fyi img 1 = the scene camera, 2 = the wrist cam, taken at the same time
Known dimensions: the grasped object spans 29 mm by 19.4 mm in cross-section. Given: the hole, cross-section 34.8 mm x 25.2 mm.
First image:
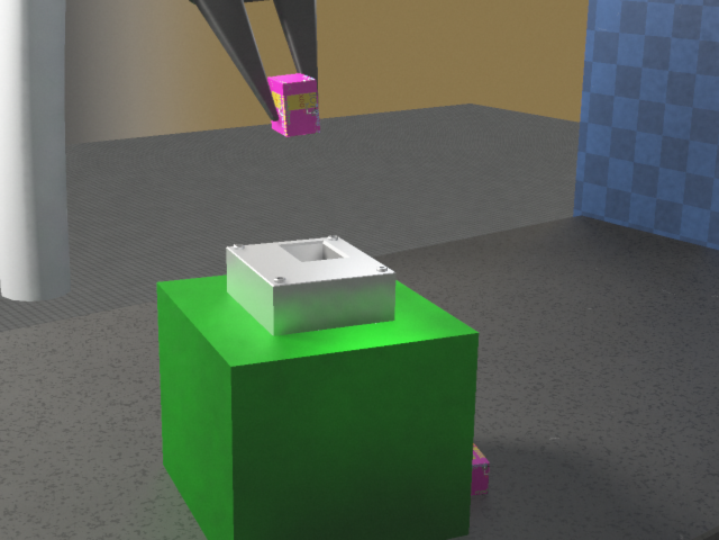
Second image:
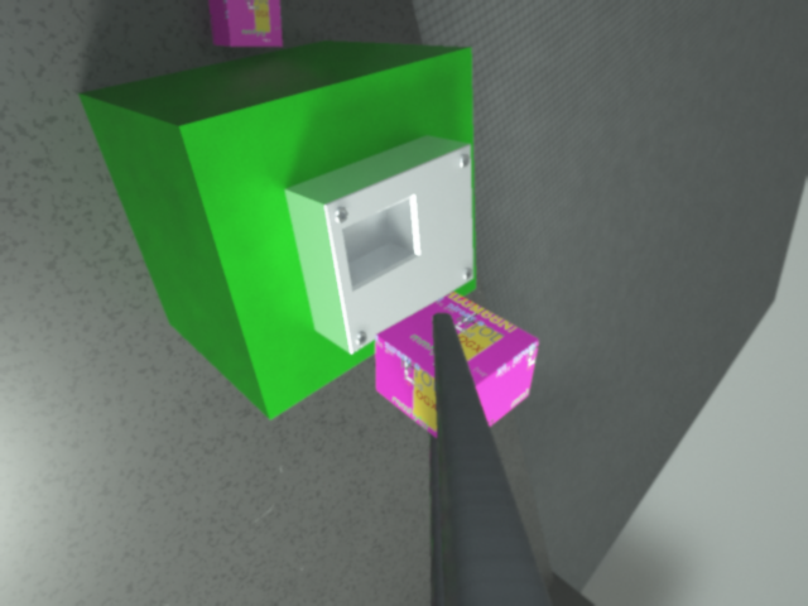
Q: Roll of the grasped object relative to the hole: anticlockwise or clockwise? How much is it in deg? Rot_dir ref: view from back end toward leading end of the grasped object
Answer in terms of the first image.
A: Clockwise, 3°
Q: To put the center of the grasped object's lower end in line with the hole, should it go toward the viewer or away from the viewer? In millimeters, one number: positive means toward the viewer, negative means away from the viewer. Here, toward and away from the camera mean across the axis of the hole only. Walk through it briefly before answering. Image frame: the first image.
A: The first image: leading end at (295,130), hole at (313,250)
The second image: leading end at (414,339), hole at (383,242)
Let g be the gap along the axis, d the offset away from the first image's camera, and s the offset to the right in the first image
s ≈ -9.8 mm
In the first image it looks 67.3 mm out along the axis: 0.96 g + 0.27 d = 67.3
In the second image it looks 18.2 mm out along the axis: 0.71 g - 0.67 d - 0.22 s = 18.2
Solving: g = 59.2 mm, d = 38.8 mm
Answer: 38.8
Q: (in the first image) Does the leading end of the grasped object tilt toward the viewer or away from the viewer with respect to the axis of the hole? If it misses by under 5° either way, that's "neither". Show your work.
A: If it were straight, the grasped object would be seen about 81° from end-on
It's seen about 79° from end-on
Its back end leans 81 - 79 = 2° toward the viewer, so its leading end points away from the viewer
Answer: neither
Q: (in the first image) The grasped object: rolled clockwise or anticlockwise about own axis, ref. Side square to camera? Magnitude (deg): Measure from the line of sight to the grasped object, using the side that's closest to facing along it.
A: Anticlockwise, 17°
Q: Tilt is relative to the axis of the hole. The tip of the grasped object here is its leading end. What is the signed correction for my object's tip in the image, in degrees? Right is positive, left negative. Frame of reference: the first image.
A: -5°
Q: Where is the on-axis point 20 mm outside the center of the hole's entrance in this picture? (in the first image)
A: (313,215)
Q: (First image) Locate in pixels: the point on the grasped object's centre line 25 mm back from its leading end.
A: (292,86)
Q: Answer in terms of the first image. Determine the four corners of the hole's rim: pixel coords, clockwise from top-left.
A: (280,245), (322,241), (347,256), (303,261)
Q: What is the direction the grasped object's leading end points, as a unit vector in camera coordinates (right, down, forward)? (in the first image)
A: [0.07, 0.95, 0.31]
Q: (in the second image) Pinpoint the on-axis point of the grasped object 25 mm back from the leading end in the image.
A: (484,386)
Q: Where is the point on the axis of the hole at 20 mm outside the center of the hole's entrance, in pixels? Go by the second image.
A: (419,257)
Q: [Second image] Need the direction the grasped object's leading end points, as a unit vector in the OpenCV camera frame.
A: [-0.67, -0.42, 0.61]
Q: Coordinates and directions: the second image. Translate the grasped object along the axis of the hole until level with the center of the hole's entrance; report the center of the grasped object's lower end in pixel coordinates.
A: (297,272)
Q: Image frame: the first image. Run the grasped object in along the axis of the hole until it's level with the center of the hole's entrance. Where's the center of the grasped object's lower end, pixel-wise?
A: (295,232)
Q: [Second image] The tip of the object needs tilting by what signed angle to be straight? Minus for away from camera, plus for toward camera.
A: -4°
